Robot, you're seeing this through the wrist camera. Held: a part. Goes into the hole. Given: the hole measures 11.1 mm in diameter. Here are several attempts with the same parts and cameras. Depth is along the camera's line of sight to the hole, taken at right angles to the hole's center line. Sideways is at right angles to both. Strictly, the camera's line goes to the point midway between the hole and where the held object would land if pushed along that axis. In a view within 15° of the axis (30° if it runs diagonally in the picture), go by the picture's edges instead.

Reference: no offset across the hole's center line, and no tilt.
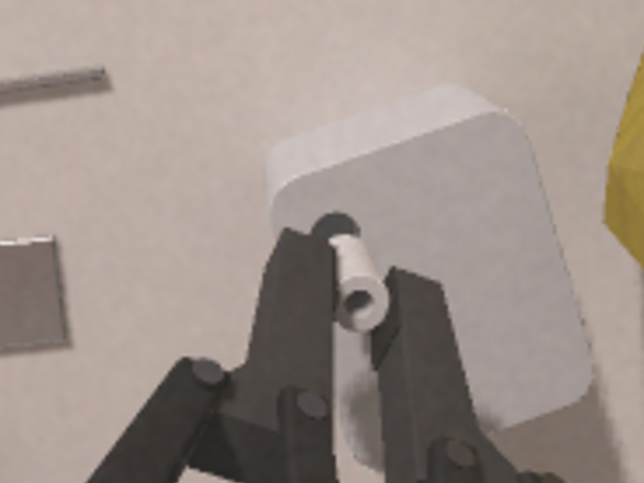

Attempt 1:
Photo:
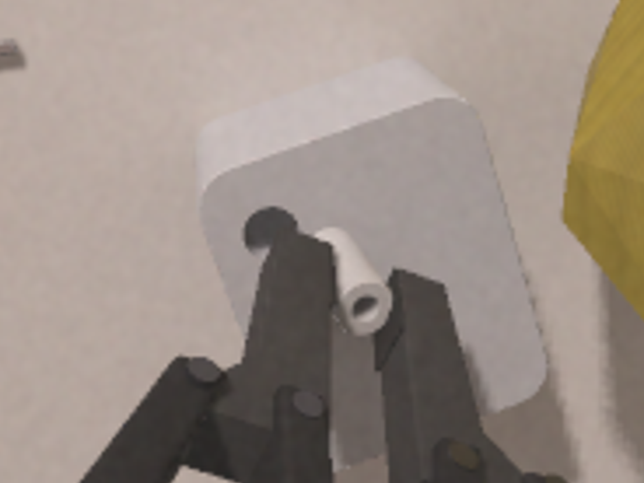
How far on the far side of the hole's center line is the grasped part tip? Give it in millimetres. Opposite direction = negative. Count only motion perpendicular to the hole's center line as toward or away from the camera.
7.3
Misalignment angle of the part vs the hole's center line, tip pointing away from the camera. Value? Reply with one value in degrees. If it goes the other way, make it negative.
-6
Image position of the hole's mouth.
(271, 233)
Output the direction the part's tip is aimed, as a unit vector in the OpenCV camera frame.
[-0.29, -0.27, 0.92]
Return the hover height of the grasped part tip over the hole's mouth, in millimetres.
1.0 mm

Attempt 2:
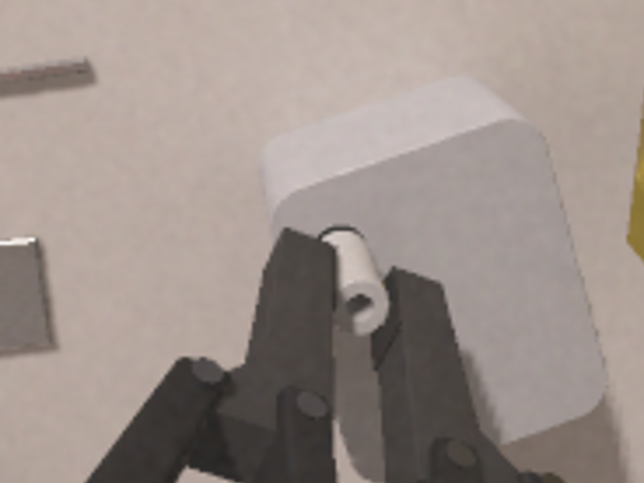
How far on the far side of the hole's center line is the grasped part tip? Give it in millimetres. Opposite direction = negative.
0.0
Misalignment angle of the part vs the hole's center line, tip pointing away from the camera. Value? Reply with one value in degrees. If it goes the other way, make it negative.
0
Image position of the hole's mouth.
(339, 250)
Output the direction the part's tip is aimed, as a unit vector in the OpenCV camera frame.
[-0.13, -0.23, 0.96]
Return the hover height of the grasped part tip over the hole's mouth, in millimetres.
2.5 mm

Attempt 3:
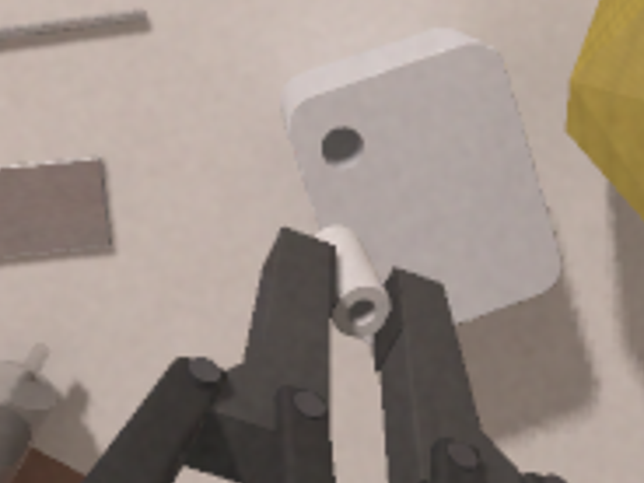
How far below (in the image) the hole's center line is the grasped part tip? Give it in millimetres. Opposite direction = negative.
7.7
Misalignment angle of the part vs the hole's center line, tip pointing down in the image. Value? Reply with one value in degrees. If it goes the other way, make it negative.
-10
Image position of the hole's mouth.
(342, 148)
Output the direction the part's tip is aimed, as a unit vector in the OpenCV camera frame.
[-0.21, -0.32, 0.92]
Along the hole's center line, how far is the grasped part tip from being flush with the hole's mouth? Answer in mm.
Hard to tell when looking along the axis: about 52 to 77 mm. A side view would help.

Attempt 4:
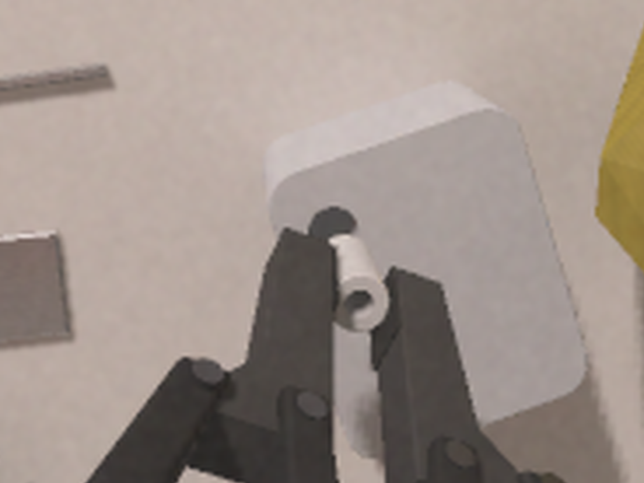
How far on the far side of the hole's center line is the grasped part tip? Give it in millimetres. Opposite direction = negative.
0.0
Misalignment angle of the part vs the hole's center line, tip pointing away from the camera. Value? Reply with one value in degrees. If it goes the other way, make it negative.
0
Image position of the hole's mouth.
(333, 231)
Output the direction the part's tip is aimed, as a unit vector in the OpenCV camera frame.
[-0.11, -0.15, 0.98]
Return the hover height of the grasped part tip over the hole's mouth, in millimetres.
19.5 mm

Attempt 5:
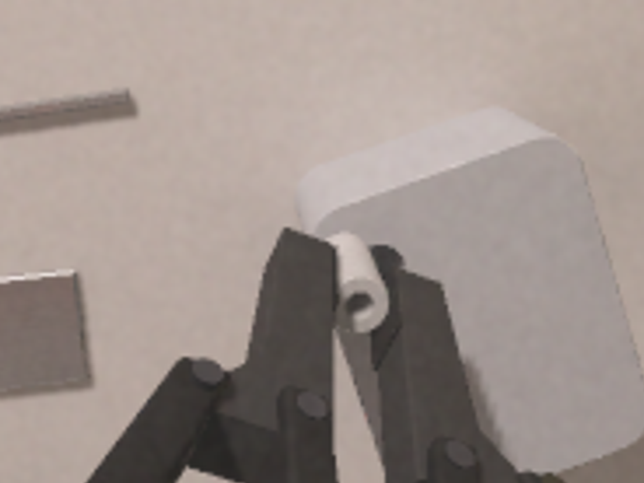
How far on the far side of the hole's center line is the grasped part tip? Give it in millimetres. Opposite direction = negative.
-6.2
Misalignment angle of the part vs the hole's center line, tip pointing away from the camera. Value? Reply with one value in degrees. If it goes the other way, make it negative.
-3
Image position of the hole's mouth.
(379, 271)
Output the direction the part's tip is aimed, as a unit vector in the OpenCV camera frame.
[-0.12, -0.18, 0.98]
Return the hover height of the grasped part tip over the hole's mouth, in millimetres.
2.0 mm

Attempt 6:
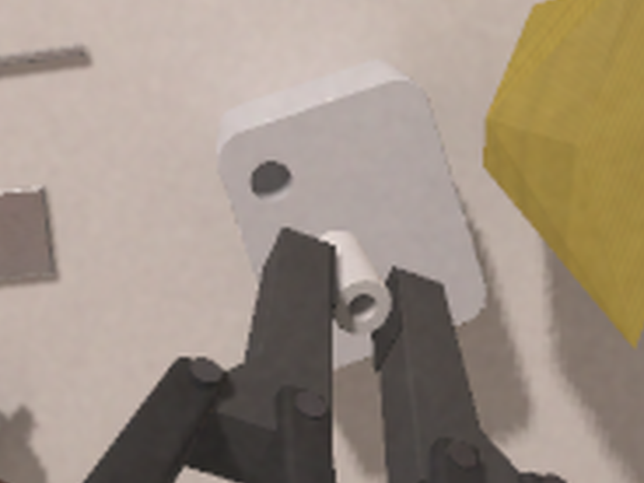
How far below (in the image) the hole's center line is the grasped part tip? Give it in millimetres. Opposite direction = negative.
-1.4
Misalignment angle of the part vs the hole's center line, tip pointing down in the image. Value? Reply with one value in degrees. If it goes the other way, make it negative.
-5
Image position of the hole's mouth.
(271, 181)
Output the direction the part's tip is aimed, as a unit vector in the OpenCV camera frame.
[-0.20, -0.23, 0.95]
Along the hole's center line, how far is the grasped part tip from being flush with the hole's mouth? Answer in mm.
Hard to tell when looking along the axis: about 60 to 86 mm. A side view would help.

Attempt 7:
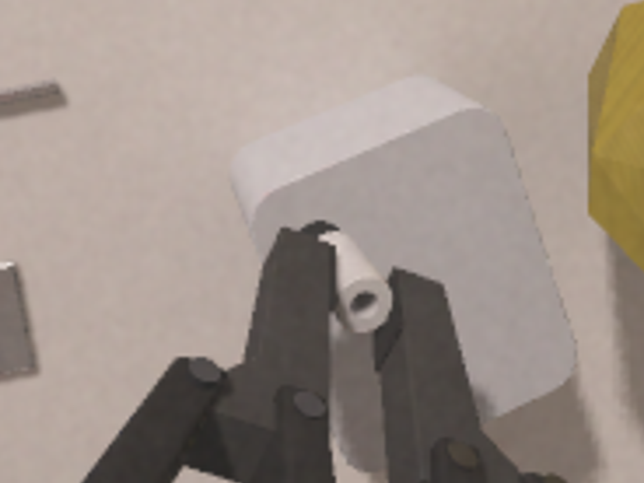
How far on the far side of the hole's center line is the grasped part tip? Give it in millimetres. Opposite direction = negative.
-1.1
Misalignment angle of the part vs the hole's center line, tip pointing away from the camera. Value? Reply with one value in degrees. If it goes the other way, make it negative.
-2
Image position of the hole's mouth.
(318, 246)
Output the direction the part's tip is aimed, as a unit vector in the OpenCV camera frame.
[-0.25, -0.20, 0.95]
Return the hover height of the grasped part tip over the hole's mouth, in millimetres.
10.7 mm
